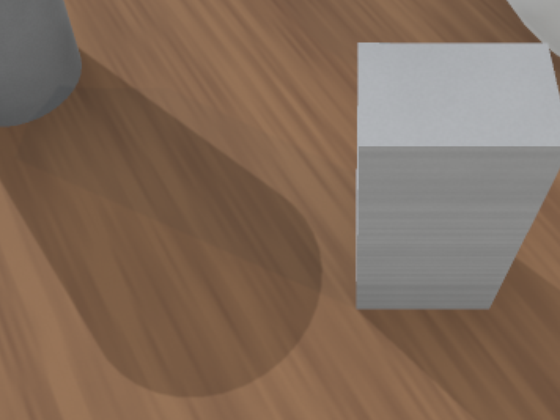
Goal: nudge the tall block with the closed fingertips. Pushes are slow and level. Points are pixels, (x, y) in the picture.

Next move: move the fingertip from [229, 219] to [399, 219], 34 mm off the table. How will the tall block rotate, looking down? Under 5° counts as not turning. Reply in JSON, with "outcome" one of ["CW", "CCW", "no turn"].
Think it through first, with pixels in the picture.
In the picture, it goes mostly right.
The center of mass is at [435, 199]. Projected to the push's height, it's at [430, 219].
The push's line passes through the center of mass.
Pushing right, through the center of mass, slides it with almost no turn.
Answer: {"outcome": "no turn"}
